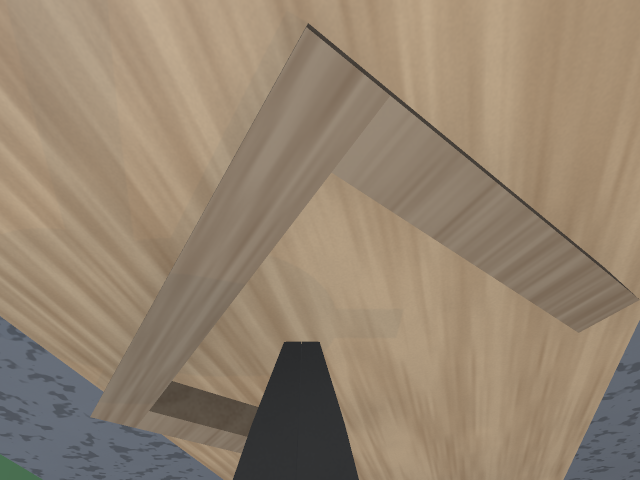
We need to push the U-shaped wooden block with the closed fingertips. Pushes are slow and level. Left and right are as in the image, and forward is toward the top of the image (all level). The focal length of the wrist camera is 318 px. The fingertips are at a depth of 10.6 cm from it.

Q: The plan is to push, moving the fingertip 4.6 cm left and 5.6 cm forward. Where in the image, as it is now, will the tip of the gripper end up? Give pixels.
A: (90, 198)

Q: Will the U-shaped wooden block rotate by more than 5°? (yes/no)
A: no
